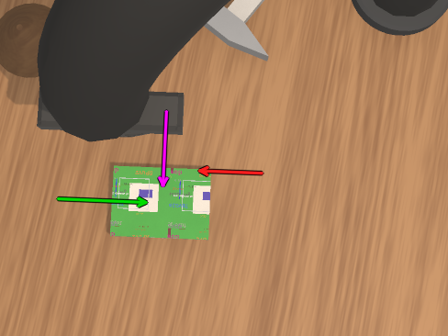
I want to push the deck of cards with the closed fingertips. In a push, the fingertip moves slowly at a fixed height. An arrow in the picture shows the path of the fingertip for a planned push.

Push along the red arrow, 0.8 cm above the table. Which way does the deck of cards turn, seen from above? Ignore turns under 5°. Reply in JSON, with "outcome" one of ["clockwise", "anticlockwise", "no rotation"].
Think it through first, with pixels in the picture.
The push goes from (261, 173) to (200, 170).
In the picture, it goes mostly left.
The center of mass is at (161, 202).
The push's line passes above the center of mass.
Pushing left, above the center of mass, turns it counterclockwise.
Answer: {"outcome": "anticlockwise"}
